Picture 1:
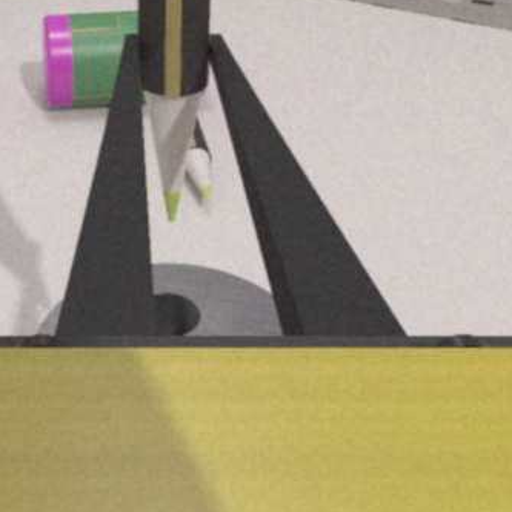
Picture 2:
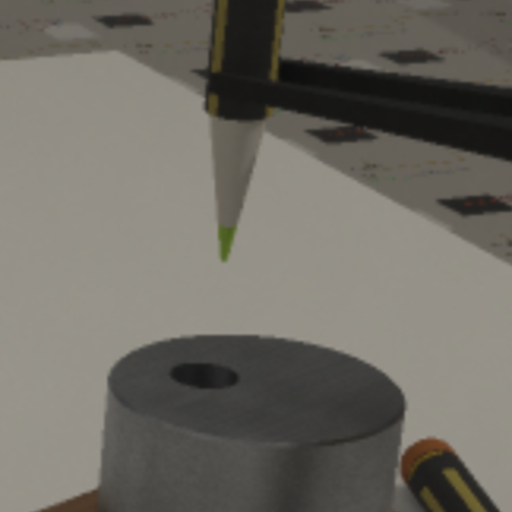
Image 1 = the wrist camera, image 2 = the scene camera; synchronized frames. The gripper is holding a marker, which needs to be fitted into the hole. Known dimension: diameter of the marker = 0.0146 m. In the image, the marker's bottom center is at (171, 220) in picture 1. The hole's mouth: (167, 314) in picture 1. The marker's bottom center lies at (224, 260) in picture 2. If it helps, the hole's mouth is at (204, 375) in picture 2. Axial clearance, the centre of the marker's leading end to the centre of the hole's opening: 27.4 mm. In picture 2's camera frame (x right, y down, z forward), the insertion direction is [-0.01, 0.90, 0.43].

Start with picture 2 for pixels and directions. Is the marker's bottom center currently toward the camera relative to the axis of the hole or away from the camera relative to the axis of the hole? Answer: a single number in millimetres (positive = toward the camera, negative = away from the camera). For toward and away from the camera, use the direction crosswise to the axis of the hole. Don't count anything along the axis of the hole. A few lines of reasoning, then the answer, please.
Picture 2: bottom at (224, 260), hole at (204, 375)
Picture 1: bottom at (171, 220), hole at (167, 314)
Let g be the gap along the axis, d the offset away from picture 2's camera, and s the offset to the right in picture 2
s ≈ 1.7 mm
In picture 2 it looks 25.3 mm out along the axis: 0.93 g + 0.37 d = 25.3
In picture 1 it looks 0.3 mm across the axis (right is positive): 0.9 d + 0.44 s = 0.3
Solving: g = 27.4 mm, d = -0.5 mm
=> 0.5

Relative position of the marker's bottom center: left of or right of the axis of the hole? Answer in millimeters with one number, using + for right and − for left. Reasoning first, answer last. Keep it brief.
Bottom at (224, 260), hole at (204, 375)
Gap along the axis ≈ 27.4 mm
Pushed straight in, it lands at (211, 377)
Its miss has a component of 7.7 px right
Scale that way ≈ 4.58 px/mm
Offset = 7.7 / 4.58 = 1.7 mm
=> 1.7

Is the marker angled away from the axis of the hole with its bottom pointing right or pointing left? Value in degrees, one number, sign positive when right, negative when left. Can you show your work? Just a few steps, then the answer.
Bottom at (224, 260)
50 mm back along its center line: (246, 35)
If it were straight, that would be at (247, 35)
The difference has a component of 1.1 px left
At about 4.86 px/mm, that's 1.1 / 4.86 = 0.2 mm
Its tail end leans asin(0.2 / 50) = 0° that way
=> 0

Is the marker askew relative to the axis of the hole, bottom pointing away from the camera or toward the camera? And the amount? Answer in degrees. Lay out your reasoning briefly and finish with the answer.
If it were straight, the marker would be seen about 71° from end-on
It's seen about 70° from end-on
Its tail end leans 71 - 70 = 1° toward the camera, so its bottom points away from the camera
=> Away, 1°
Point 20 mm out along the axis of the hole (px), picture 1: (169, 243)
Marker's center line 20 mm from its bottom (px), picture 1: (172, 140)
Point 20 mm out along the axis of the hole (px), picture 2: (213, 291)
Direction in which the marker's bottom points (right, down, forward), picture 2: [0.00, 0.90, 0.44]
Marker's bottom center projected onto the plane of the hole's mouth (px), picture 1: (168, 319)

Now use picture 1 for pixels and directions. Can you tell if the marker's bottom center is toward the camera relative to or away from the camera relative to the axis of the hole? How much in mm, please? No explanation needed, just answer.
Toward, 1.7 mm

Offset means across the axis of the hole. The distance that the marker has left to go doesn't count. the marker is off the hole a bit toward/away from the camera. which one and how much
toward, 1.7 mm
